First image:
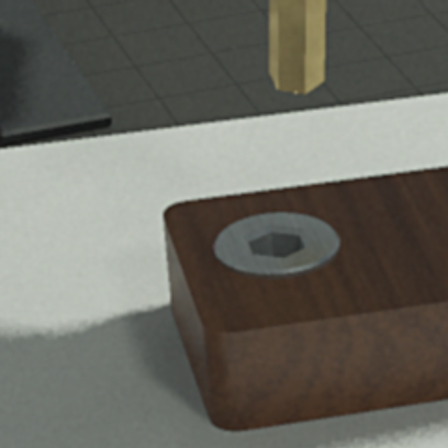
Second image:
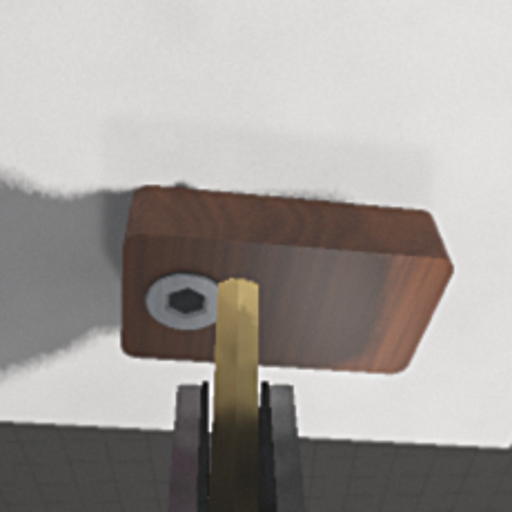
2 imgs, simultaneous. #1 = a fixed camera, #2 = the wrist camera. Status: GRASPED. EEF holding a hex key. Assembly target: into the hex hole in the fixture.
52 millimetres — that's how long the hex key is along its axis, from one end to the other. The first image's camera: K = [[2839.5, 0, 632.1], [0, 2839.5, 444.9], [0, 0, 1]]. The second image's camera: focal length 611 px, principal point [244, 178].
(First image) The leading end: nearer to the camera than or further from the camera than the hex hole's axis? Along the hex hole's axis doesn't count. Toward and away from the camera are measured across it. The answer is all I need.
further

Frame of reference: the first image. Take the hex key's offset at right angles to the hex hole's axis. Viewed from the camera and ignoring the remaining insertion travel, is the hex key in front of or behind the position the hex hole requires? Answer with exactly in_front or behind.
behind

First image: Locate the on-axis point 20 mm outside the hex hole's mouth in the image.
[268, 119]

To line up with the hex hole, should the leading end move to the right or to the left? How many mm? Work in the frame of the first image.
left, 4.5 mm

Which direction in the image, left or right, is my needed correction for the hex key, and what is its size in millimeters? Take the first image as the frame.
Left, 4.5 mm

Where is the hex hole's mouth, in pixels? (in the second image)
[186, 303]

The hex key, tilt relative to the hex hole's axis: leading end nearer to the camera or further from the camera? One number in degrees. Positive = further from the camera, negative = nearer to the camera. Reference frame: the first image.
+16.4

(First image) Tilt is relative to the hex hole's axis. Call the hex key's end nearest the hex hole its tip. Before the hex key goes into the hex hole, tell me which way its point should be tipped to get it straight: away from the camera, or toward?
Toward

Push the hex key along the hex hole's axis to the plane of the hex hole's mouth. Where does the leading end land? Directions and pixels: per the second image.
[236, 232]

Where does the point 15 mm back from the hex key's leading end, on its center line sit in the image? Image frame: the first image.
[297, 2]

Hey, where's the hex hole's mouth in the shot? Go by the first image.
[276, 241]

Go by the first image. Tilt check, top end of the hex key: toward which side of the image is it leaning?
Right

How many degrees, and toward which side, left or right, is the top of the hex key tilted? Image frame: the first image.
3.0 degrees, right

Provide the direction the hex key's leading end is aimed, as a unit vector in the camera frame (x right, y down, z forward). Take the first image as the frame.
[-0.10, 0.66, 0.75]

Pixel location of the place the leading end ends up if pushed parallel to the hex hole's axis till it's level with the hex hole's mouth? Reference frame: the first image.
[301, 166]

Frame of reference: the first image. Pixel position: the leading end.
[296, 78]

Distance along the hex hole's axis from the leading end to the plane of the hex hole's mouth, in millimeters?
15.0 mm

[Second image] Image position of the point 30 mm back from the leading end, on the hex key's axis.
[234, 462]

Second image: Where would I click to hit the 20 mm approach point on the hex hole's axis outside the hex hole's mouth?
[181, 381]

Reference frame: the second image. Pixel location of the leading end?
[237, 286]
